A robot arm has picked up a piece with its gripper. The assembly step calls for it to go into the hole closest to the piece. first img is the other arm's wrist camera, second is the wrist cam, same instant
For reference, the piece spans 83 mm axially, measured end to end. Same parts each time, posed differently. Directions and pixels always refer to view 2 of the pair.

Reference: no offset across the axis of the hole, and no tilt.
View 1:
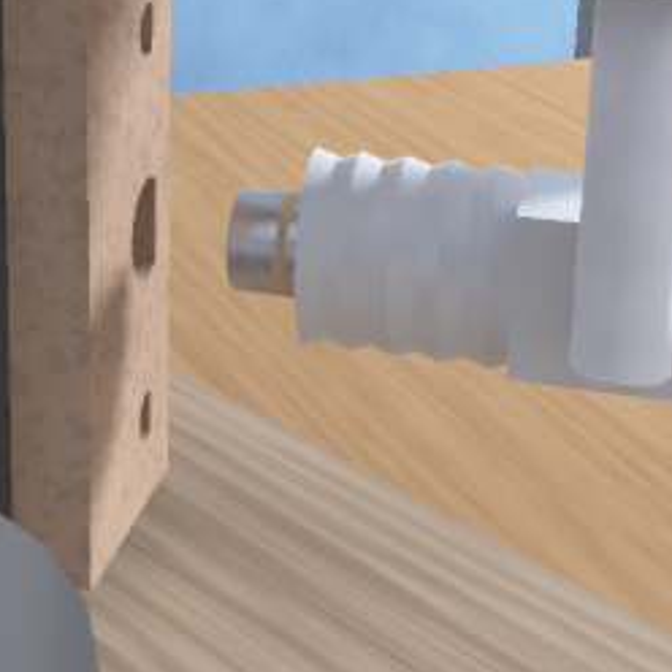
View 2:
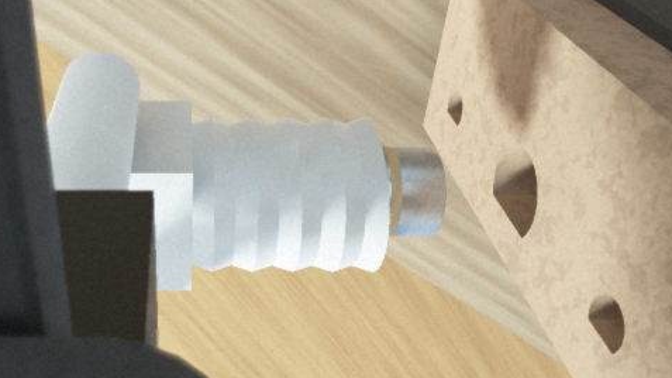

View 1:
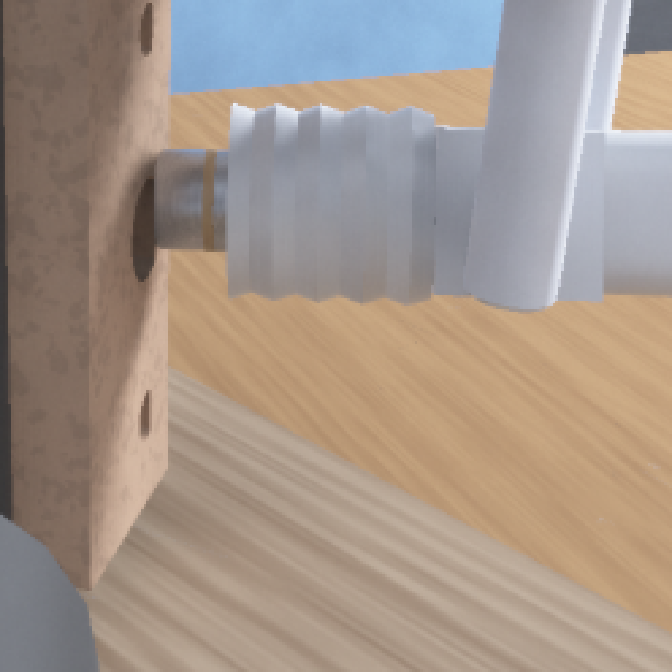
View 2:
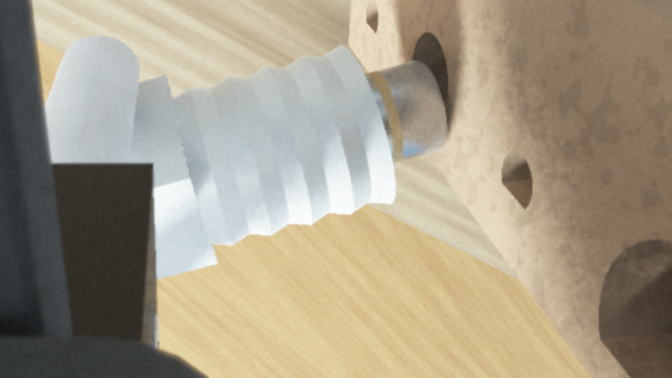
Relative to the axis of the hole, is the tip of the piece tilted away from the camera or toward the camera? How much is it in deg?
toward, 4 deg
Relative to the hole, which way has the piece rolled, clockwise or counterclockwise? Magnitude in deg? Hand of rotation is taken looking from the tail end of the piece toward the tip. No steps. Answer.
clockwise, 16 deg
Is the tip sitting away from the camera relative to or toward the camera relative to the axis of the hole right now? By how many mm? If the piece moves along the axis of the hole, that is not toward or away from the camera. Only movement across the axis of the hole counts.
toward, 2.9 mm
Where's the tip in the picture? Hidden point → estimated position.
[428, 105]
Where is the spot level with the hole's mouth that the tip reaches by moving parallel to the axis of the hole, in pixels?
[436, 104]
